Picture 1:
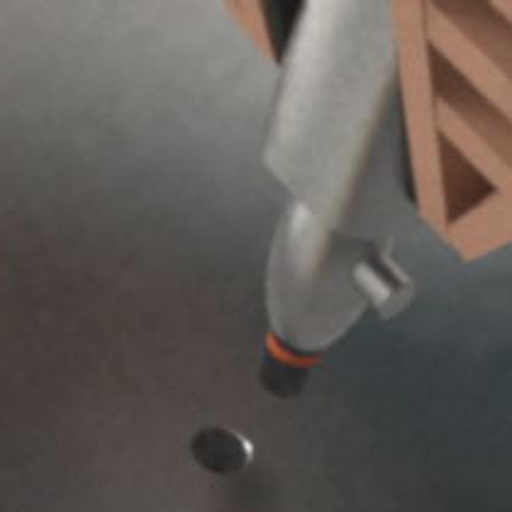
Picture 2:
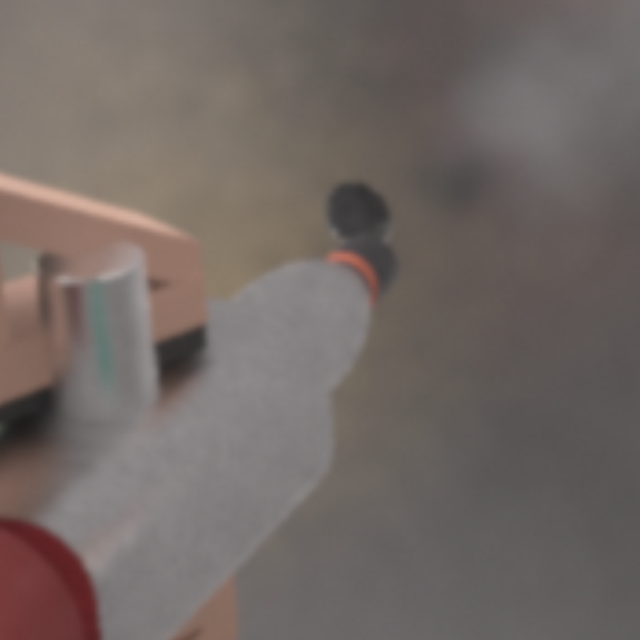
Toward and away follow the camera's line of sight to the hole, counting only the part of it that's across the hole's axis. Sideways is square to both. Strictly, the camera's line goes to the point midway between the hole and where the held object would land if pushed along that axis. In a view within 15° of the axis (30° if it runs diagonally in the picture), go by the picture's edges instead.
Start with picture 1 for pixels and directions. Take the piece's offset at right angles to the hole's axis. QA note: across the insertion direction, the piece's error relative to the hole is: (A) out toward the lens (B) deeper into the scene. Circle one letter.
B
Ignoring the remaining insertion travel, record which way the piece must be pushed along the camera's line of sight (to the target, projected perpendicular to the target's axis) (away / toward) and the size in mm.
Toward, 3 mm
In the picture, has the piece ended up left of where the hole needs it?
No
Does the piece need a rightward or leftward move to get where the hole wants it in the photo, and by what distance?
Leftward, 2 mm
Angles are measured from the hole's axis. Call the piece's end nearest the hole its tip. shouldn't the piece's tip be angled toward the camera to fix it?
no
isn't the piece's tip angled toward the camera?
yes
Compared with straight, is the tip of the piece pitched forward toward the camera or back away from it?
The tip is pitched forward toward the camera.
